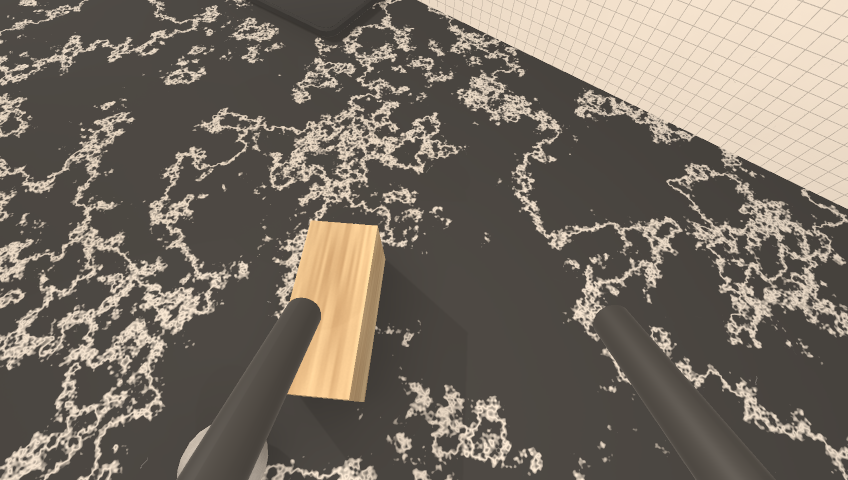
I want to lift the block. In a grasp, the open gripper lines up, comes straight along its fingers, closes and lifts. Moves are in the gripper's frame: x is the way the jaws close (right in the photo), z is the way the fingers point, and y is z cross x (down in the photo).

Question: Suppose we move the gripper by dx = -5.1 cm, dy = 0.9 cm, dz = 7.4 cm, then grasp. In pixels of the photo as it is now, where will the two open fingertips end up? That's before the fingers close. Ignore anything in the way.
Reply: (261, 236) and (420, 239)

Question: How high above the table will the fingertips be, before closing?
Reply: 4.1 cm

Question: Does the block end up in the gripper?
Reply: Yes.
